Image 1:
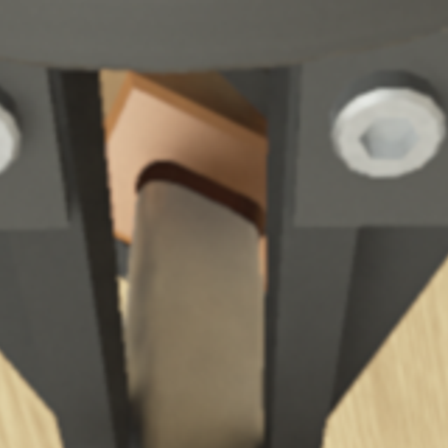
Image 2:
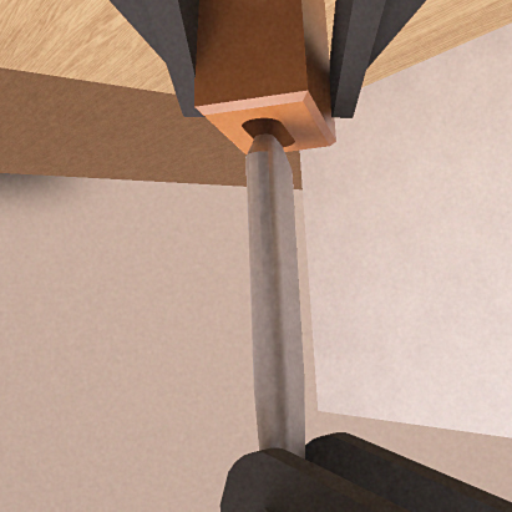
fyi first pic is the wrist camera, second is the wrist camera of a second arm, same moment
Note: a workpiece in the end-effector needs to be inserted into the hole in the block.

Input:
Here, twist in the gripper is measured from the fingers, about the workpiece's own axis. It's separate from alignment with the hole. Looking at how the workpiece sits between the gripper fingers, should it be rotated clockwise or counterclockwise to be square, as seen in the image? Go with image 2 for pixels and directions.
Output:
Counterclockwise

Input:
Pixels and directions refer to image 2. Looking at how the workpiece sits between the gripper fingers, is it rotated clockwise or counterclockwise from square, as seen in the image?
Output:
Clockwise
